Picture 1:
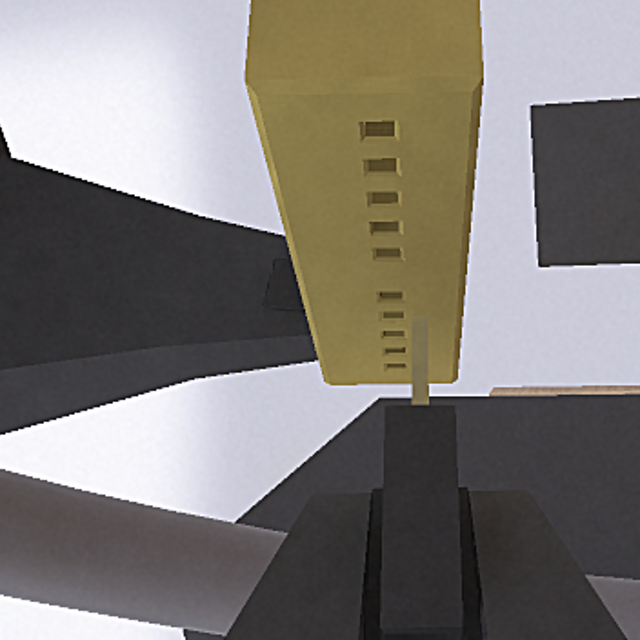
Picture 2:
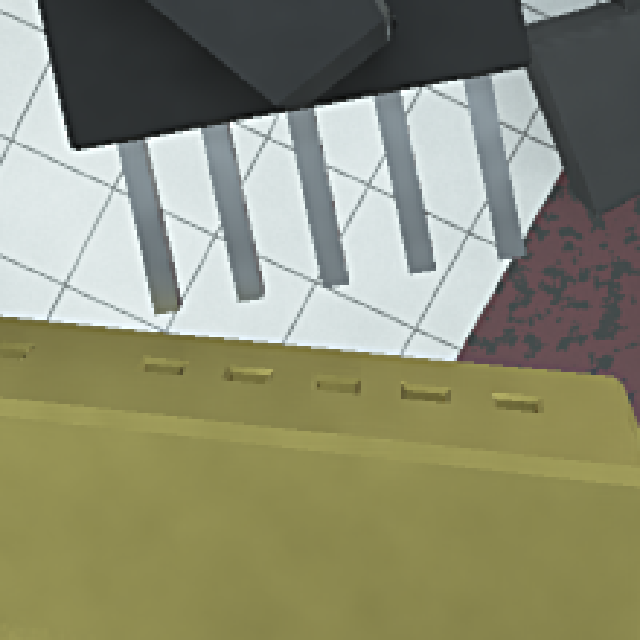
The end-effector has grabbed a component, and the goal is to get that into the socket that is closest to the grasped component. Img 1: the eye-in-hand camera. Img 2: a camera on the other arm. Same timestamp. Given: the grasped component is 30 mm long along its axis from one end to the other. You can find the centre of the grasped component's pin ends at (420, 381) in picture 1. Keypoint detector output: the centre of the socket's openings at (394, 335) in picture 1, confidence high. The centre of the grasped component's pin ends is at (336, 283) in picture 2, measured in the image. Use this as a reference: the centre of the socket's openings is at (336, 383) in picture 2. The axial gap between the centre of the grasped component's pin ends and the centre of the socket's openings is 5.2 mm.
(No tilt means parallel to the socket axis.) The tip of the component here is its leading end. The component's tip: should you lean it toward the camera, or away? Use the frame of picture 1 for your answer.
toward

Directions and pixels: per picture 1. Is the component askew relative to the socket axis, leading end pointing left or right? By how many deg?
0.6 degrees right

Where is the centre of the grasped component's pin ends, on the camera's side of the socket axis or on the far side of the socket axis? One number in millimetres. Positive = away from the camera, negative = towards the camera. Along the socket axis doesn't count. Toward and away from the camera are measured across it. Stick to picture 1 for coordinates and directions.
-0.5
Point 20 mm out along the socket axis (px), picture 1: (394, 530)
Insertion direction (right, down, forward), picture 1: [-0.01, -0.88, 0.48]
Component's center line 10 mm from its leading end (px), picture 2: (301, 118)
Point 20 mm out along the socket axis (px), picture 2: (358, 39)
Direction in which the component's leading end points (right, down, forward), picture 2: [0.22, 0.97, 0.11]
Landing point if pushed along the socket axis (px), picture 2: (330, 368)
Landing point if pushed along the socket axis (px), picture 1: (419, 333)

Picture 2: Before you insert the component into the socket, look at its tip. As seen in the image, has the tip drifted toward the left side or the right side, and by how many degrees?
The right side, 14.9 degrees

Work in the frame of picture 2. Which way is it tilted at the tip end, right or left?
right
